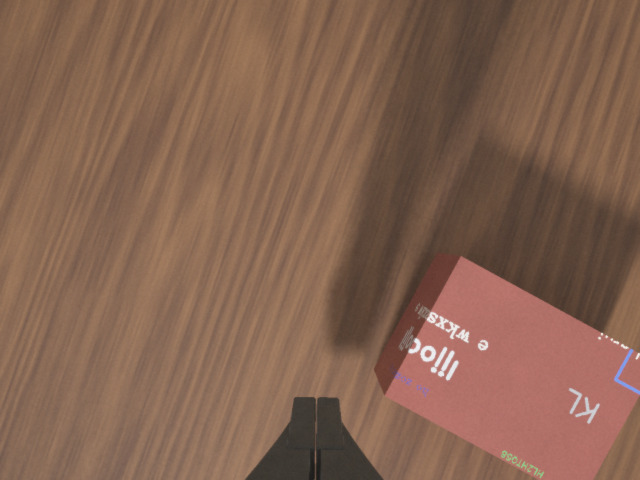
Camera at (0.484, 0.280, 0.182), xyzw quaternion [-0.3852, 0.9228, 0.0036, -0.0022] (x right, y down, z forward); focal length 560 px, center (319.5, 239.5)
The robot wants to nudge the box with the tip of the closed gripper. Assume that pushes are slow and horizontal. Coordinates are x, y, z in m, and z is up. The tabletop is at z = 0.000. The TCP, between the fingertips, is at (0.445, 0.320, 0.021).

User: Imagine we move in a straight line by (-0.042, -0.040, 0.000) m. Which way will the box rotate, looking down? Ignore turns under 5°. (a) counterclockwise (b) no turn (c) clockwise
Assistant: a

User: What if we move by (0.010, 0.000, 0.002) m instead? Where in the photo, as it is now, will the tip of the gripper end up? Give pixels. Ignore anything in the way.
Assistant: (290, 406)

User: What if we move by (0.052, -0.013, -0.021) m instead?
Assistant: (231, 263)
